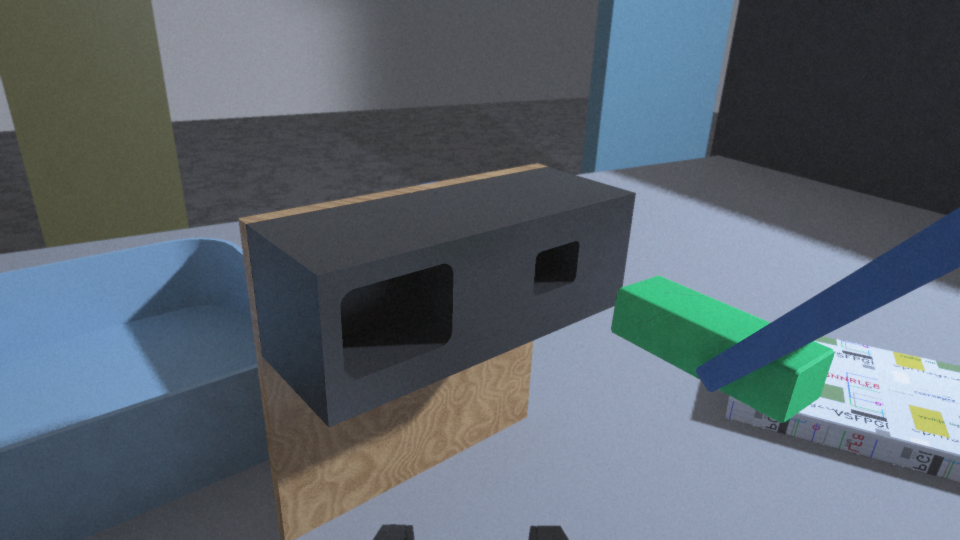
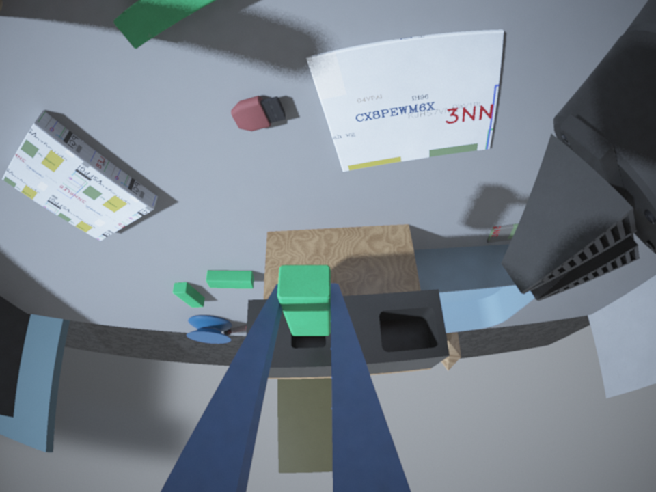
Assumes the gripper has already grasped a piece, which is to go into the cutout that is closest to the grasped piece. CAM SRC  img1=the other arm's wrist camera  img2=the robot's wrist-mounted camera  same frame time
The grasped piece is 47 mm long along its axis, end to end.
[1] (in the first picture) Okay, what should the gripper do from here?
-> Move the piece 5 mm away from the camera. Then slide it straight in.
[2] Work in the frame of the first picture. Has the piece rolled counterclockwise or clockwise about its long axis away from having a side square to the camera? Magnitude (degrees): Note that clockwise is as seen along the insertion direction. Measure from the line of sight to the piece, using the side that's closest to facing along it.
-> 28° counterclockwise
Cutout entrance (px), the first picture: [556, 268]
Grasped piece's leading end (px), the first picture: [634, 302]
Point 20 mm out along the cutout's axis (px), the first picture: [607, 290]
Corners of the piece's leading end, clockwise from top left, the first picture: [617, 289], [657, 276], [650, 315], [610, 330]
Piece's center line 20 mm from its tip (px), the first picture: [699, 334]
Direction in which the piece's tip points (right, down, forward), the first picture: [-0.62, -0.34, 0.71]
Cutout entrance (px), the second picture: [308, 335]
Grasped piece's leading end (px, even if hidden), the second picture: [311, 322]
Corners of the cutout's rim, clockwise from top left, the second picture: [291, 323], [325, 322], [326, 347], [291, 348]
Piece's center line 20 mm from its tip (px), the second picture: [308, 308]
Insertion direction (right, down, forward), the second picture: [0.04, 0.51, 0.86]
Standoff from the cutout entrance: 32 mm
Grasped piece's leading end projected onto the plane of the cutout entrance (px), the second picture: [316, 339]
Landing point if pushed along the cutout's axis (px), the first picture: [547, 264]
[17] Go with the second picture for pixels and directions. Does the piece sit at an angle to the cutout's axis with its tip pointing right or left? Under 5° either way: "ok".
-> ok
